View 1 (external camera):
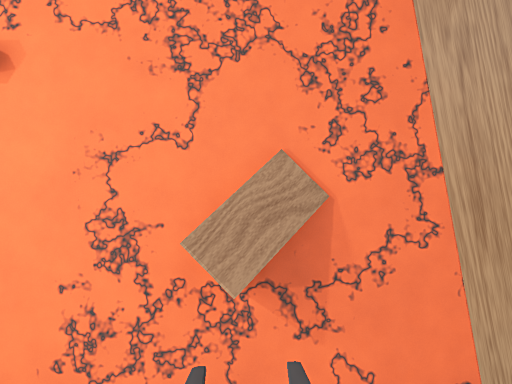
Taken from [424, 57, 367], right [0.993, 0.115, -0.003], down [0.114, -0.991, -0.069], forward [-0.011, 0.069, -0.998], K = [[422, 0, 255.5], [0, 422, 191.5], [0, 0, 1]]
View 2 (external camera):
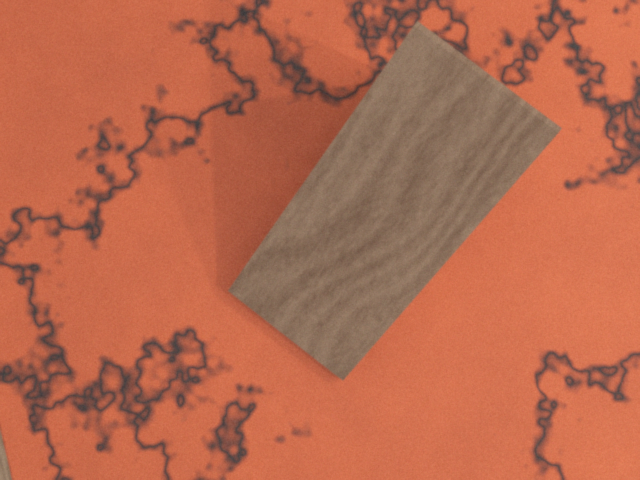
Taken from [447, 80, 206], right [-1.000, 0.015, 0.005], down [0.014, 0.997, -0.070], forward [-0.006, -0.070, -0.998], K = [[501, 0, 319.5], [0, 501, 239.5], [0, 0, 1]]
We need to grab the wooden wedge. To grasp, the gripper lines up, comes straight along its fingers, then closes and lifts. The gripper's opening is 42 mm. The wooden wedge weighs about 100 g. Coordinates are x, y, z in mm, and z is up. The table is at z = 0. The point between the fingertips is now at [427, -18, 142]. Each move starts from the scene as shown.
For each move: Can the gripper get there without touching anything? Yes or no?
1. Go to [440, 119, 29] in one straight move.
Yes
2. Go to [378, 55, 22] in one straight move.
No
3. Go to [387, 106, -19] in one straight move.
No
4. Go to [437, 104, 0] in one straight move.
No
